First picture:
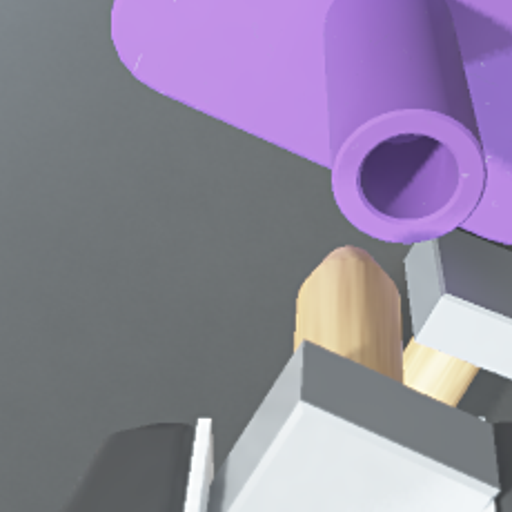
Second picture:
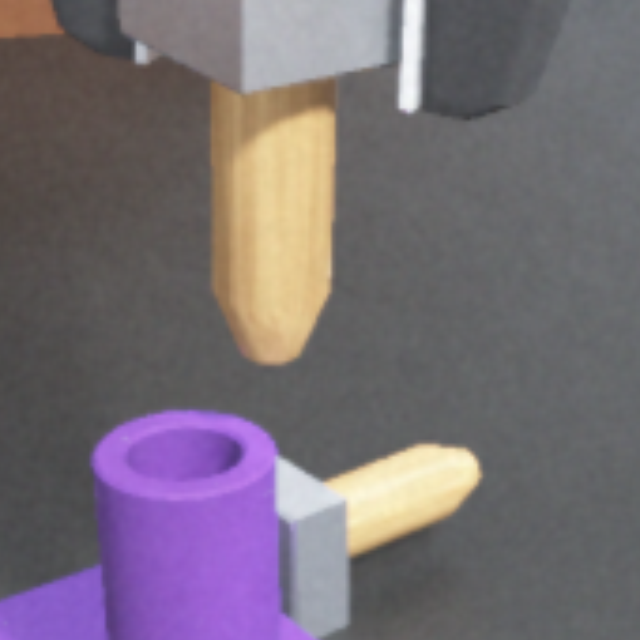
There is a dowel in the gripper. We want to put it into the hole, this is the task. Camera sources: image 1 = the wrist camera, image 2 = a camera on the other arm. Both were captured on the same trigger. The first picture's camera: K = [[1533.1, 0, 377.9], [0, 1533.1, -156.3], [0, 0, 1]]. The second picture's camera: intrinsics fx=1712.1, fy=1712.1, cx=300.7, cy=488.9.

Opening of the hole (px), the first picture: (410,179)
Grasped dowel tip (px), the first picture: (349,268)
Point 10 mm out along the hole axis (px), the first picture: (418,238)
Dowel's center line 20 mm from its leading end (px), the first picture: (347,411)
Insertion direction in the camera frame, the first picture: [-0.06, -0.35, 0.94]
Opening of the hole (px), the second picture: (184,450)
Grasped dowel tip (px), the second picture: (270,349)
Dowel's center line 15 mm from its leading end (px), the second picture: (272,176)
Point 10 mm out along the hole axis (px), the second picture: (178,341)
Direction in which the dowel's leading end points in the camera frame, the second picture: [-0.02, 0.85, 0.52]
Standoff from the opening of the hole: 9 mm
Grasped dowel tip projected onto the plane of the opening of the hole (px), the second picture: (272,445)
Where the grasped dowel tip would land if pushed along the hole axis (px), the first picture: (345,214)
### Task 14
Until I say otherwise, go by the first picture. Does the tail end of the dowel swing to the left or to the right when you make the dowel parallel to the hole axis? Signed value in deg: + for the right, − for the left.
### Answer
+3
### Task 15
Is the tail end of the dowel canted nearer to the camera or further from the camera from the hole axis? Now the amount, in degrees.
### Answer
2° nearer
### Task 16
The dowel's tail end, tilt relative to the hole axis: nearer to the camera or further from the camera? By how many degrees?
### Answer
2° nearer
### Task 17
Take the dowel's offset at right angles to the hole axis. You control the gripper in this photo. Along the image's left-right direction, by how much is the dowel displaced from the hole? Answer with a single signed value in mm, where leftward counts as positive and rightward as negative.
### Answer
+7 mm
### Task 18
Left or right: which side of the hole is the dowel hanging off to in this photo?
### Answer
left
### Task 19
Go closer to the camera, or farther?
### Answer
Closer.
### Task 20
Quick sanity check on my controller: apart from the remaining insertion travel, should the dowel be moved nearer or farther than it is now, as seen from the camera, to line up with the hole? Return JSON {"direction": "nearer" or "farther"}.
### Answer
{"direction": "nearer"}
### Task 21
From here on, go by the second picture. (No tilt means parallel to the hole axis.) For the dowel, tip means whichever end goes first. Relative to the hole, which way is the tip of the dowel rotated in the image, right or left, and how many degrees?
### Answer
Left, 2 degrees
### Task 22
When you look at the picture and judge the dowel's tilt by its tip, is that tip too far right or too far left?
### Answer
The tip is too far left.
